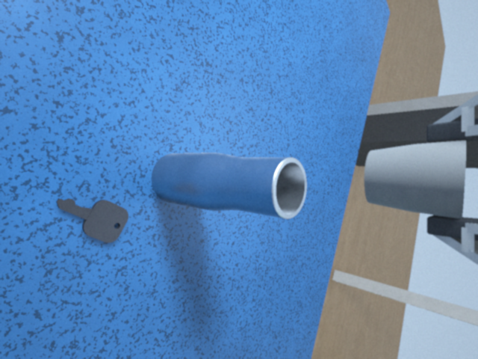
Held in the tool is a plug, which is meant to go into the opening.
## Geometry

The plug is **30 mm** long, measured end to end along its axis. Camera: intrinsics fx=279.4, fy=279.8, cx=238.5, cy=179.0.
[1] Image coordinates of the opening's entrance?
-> (291, 188)

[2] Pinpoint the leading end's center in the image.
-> (370, 176)

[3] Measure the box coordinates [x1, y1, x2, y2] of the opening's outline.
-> [275, 162, 304, 214]

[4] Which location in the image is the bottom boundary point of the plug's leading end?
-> (369, 203)

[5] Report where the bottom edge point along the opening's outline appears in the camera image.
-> (289, 214)

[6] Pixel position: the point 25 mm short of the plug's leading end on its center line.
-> (446, 179)

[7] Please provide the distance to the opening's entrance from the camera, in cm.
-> 14.4 cm

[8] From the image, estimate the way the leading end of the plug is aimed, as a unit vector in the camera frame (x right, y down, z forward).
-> [-0.79, -0.04, 0.61]

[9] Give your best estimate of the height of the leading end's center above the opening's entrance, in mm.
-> 38.0 mm

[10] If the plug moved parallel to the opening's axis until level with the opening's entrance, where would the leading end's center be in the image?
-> (291, 173)

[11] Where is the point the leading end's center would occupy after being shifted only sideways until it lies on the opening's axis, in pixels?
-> (370, 195)

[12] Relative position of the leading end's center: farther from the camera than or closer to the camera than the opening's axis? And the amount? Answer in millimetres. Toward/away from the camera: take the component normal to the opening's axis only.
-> Closer, 0.6 mm

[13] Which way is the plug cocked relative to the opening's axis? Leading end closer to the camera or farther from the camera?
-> Closer

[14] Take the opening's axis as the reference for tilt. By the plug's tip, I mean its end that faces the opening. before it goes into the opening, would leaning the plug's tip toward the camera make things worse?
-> yes

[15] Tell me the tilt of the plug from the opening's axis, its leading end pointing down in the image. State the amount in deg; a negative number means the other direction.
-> 1

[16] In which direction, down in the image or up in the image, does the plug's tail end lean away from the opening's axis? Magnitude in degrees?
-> Up, 1°
